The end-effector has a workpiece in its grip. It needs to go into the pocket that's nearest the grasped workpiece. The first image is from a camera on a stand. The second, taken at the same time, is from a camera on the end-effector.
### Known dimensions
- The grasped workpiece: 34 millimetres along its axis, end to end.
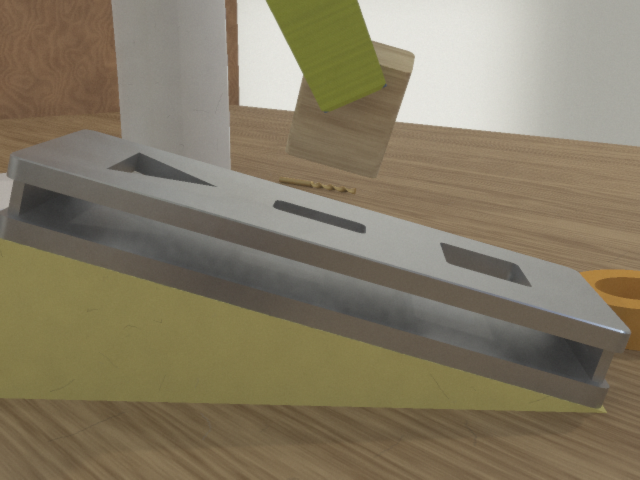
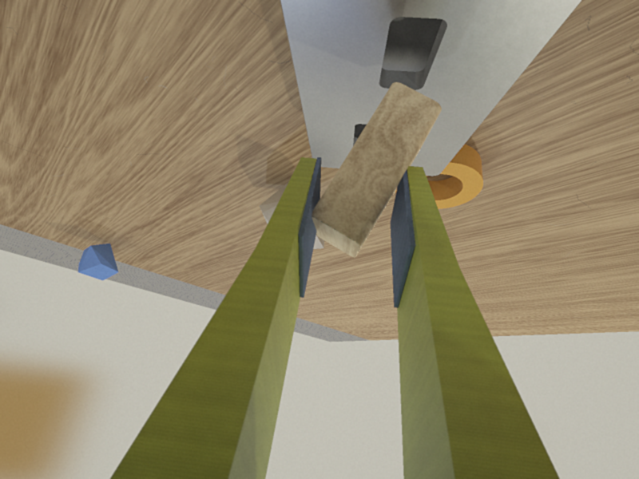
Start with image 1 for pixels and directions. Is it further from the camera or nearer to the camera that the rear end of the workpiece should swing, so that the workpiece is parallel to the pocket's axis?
further
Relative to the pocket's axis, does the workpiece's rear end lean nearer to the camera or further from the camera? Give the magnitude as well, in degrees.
nearer, 25 degrees
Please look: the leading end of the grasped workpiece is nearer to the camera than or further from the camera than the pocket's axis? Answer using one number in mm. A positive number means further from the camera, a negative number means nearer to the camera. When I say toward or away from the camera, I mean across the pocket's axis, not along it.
0.6
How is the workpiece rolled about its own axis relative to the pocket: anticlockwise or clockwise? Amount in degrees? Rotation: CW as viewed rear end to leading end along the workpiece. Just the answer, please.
0 degrees
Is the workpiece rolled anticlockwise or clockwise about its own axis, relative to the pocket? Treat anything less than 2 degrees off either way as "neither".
neither
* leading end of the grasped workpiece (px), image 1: (333, 155)
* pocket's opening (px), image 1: (320, 216)
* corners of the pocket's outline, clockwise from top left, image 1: (276, 199), (365, 224), (365, 234), (271, 207)
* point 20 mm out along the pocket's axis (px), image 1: (339, 150)
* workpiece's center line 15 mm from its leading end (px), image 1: (346, 111)
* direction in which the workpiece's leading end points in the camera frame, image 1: [-0.22, 0.74, 0.64]
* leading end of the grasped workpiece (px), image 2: (406, 122)
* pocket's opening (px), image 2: (408, 58)
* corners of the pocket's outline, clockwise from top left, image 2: (391, 16), (450, 19), (421, 90), (378, 87)
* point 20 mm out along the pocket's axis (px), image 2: (403, 131)
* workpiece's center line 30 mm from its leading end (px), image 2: (344, 224)
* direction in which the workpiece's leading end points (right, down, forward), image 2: [0.52, -0.85, 0.10]
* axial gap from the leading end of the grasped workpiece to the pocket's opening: 18.1 mm
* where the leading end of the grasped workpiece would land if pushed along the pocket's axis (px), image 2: (411, 55)
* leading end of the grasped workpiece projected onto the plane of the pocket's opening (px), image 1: (316, 215)
